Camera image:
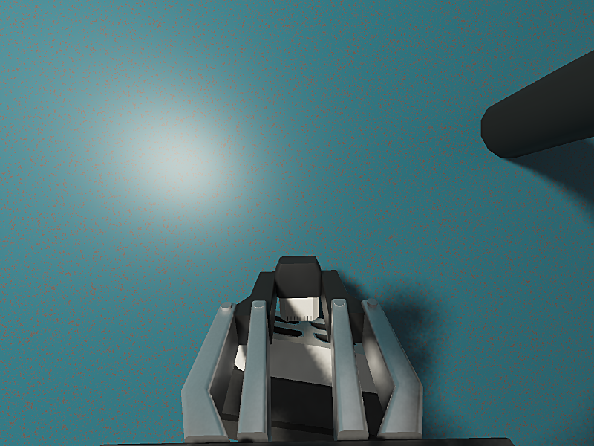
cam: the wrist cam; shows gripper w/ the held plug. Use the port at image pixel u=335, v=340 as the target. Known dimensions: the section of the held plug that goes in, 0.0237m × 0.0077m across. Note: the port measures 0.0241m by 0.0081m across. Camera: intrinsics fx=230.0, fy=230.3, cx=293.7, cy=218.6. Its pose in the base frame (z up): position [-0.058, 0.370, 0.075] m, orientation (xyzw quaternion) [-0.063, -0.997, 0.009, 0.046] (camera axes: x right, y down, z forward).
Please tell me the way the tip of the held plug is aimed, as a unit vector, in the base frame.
[0.06, 0.94, -0.35]
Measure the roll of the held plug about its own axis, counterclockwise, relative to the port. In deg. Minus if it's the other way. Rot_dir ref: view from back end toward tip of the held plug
-3
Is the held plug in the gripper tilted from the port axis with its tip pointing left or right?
Right
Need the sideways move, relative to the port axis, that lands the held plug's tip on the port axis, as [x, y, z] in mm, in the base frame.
[-20.5, 7.3, 11.0]
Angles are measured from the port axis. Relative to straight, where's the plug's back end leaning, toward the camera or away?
It's leaning toward the camera.
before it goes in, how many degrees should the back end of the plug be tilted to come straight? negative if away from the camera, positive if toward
-24°
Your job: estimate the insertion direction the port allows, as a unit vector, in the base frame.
[0.33, 0.94, 0.00]
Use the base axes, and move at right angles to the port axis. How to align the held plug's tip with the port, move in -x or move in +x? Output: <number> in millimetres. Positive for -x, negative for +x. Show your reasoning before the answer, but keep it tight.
Move right ≈ 23.9 mm, along [-0.91, 0.32, 0.27]
Move away from the camera ≈ -4.7 mm, along [-0.25, 0.09, -0.96]
x: 23.9 × -0.91 + -4.7 × -0.25 = -20.6 mm
Final answer: 20.6
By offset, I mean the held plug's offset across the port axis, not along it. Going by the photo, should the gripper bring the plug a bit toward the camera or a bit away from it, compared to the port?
A bit toward the camera, 4.7 mm.
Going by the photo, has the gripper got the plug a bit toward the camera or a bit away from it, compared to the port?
A bit away from the camera, 4.7 mm.
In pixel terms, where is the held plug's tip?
[299, 316]
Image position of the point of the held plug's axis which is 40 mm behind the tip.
[297, 259]
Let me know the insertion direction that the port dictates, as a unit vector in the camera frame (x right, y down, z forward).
[-0.21, 0.98, -0.04]
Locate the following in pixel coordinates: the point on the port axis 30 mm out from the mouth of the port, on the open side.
[346, 289]
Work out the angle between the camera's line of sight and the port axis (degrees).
68°
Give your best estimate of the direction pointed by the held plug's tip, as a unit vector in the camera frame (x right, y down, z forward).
[0.03, 0.94, 0.33]
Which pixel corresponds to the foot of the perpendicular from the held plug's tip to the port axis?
[337, 330]
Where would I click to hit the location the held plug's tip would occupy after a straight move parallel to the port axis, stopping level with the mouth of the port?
[297, 325]
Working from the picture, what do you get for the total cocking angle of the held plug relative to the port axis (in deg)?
26°
